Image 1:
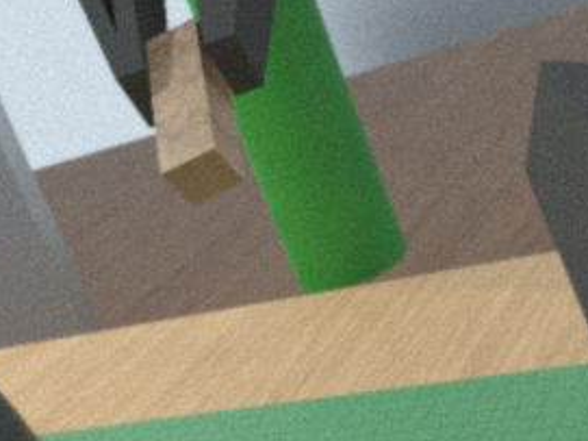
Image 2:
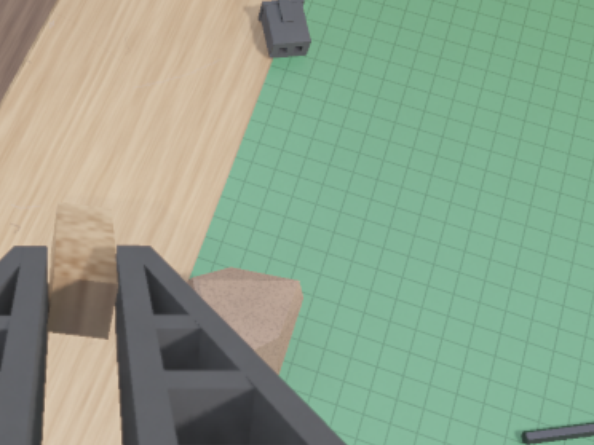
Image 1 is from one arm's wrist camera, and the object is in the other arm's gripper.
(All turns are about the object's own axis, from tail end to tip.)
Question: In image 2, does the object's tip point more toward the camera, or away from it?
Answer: away

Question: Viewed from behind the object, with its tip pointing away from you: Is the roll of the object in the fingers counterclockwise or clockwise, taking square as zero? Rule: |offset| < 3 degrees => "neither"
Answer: clockwise

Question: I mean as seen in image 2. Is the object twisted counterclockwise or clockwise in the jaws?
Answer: clockwise

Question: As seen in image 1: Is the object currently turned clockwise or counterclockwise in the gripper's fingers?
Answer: counterclockwise

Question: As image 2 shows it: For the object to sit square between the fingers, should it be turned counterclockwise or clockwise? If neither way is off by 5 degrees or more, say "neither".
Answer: counterclockwise
